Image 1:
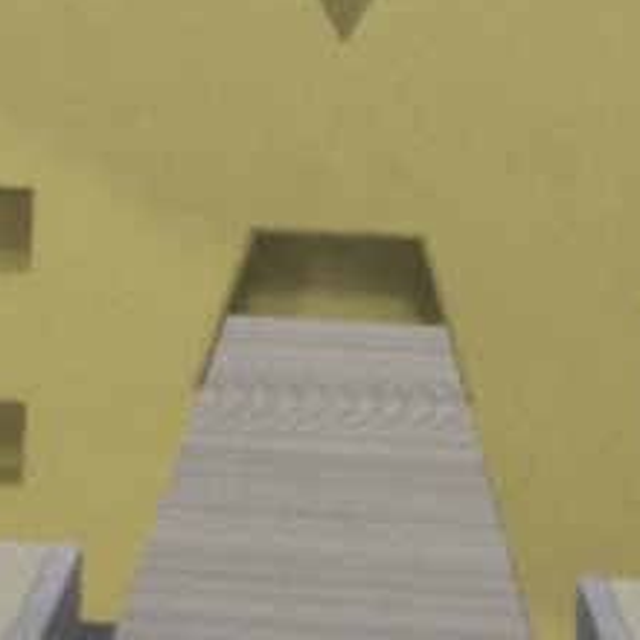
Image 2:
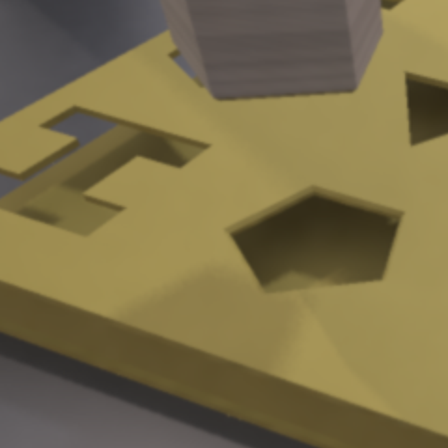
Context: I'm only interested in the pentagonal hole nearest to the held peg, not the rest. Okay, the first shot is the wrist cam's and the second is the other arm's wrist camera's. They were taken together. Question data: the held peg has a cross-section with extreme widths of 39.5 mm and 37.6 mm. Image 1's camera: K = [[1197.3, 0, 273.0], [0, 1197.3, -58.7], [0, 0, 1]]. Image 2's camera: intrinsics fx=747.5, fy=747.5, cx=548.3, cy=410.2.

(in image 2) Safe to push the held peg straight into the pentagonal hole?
Yes. It's lined up and straight, so slide it straight in.
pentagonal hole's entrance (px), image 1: (334, 353)
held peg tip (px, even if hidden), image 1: (331, 467)
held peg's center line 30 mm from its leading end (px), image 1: (326, 607)
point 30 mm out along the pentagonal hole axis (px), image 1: (332, 430)
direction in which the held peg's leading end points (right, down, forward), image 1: [0.06, 0.03, 1.00]
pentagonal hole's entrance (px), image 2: (318, 237)
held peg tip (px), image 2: (283, 57)
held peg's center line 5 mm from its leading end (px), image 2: (278, 30)
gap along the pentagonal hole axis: 41.4 mm
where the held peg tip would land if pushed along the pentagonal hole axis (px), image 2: (319, 237)
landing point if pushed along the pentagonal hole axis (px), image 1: (334, 351)
